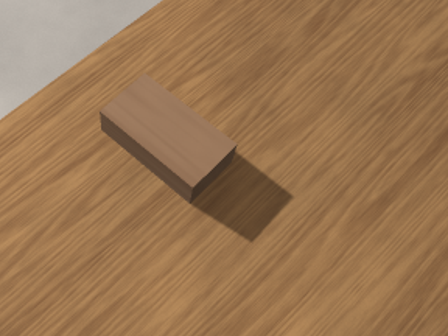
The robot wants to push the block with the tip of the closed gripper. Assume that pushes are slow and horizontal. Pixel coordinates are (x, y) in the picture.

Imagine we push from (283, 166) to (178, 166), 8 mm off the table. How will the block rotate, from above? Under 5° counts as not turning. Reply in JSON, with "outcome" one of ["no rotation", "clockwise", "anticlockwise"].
{"outcome": "clockwise"}

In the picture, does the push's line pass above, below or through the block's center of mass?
Below it

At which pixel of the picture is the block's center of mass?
(166, 136)
